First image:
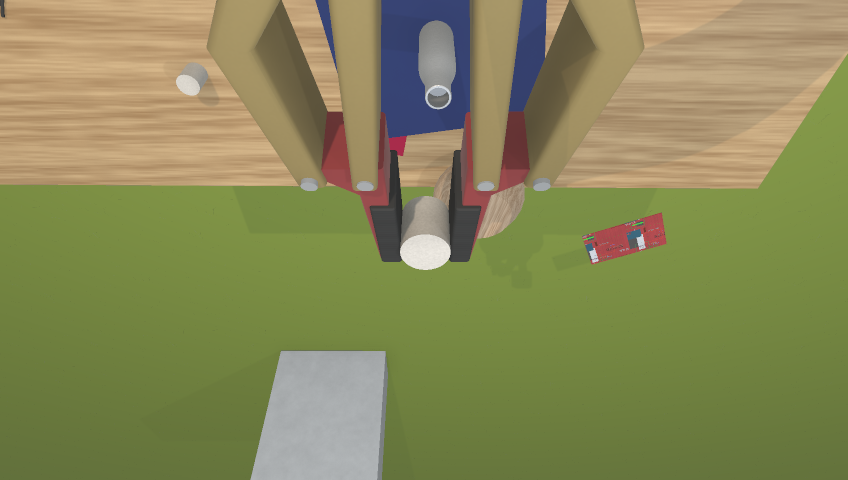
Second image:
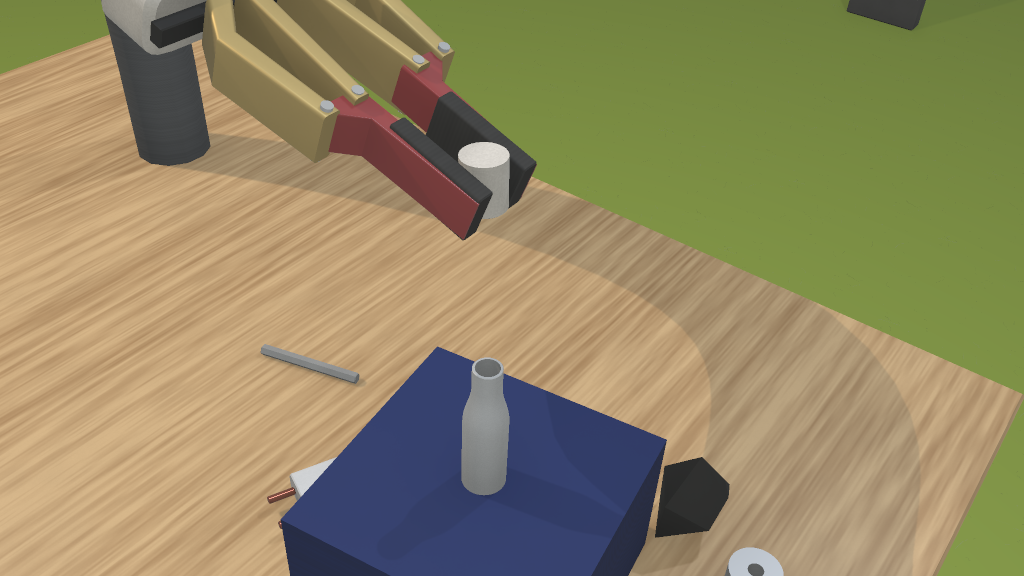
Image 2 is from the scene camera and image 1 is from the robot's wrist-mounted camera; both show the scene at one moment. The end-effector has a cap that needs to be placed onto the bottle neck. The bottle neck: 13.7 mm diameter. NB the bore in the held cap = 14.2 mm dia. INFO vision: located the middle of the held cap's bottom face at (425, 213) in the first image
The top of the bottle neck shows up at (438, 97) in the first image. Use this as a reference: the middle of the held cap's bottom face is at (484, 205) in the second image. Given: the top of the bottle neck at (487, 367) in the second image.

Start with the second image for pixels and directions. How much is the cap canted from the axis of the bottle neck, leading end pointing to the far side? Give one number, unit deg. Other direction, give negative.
-1
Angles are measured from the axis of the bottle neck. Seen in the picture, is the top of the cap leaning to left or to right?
left
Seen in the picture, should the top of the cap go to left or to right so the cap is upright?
right
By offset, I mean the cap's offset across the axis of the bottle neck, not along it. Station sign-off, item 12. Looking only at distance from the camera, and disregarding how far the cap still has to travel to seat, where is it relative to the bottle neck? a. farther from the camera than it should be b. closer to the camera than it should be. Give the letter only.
b
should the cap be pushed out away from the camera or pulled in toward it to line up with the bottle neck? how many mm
pushed out away from the camera, 5.5 mm
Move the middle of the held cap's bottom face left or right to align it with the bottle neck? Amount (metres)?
0.0036 m right
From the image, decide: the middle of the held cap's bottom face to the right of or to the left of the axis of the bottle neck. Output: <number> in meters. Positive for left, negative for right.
0.0036
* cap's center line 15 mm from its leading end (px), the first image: (425, 240)
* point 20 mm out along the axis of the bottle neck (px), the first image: (439, 118)
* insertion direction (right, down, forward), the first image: [0.00, -0.73, 0.69]
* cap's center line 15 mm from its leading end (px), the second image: (483, 170)
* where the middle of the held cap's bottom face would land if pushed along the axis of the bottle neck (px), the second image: (479, 376)
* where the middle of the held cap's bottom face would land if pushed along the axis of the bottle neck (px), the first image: (425, 98)
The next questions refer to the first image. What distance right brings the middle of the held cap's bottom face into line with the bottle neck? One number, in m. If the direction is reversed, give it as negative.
0.0066
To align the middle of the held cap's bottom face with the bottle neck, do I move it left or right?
right
